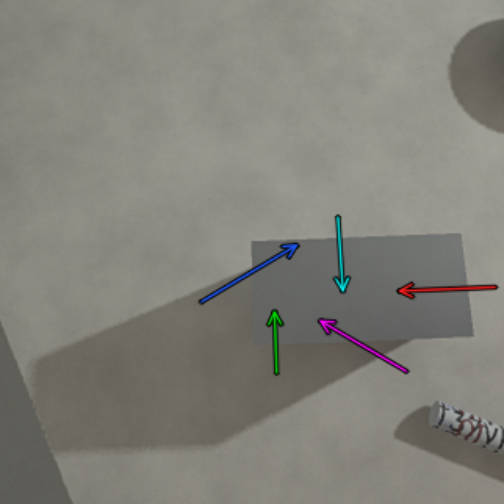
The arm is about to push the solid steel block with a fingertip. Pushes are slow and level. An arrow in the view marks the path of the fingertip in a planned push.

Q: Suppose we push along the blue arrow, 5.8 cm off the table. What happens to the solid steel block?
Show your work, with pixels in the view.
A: The push goes from [201, 301] to [296, 245].
In the view, it goes mostly right.
The center of mass is at [348, 294]. Projected to the push's height, it's at [352, 291].
The push's line passes above the center of mass.
Pushing right, above the center of mass, turns it clockwise.
Answer: It slides, and turns clockwise by about 15° (seen from above).
